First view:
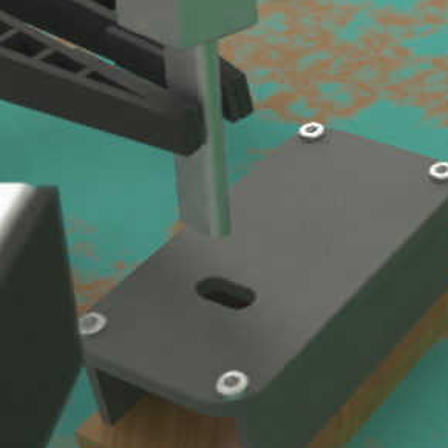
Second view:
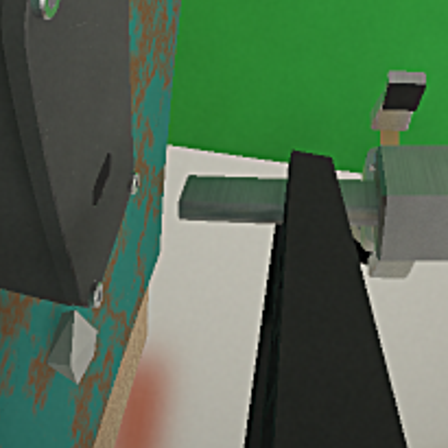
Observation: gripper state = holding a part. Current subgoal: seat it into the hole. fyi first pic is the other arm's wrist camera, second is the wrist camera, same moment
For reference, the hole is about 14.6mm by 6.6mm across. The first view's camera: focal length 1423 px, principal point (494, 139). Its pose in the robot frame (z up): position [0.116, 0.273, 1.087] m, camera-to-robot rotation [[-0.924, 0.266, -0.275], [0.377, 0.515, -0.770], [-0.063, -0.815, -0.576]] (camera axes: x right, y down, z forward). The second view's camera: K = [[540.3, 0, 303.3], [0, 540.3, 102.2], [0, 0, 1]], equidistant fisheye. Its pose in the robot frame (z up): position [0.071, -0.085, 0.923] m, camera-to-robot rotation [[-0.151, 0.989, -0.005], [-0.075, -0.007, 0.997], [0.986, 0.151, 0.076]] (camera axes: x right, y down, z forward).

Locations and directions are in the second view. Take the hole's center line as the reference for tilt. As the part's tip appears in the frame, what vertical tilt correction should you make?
Tip tilted up
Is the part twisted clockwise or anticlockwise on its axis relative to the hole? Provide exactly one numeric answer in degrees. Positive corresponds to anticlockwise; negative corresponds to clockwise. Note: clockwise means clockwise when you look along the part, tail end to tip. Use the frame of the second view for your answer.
-9
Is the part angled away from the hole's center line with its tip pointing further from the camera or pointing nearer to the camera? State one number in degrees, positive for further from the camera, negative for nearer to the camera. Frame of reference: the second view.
8
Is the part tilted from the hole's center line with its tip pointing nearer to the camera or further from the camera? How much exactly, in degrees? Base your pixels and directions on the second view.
8 deg further
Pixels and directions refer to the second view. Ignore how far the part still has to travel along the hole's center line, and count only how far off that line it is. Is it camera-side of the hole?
No.
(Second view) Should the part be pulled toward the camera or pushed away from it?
pulled
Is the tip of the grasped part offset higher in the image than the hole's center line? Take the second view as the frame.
no
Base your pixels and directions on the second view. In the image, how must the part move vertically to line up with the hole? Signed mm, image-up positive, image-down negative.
+0.8 mm
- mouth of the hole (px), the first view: (225, 292)
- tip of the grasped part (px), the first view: (205, 225)
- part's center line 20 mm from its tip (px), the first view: (197, 137)
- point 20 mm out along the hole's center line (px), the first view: (208, 218)
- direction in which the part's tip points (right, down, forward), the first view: [-0.02, 0.90, 0.44]
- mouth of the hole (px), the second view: (102, 179)
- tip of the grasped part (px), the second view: (184, 196)
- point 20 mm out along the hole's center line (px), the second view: (187, 193)
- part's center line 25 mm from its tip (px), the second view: (294, 201)
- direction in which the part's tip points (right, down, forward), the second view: [-1.00, -0.02, 0.04]
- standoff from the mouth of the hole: 19.5 mm
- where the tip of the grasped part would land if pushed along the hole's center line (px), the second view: (103, 182)
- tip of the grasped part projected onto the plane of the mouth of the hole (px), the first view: (221, 296)
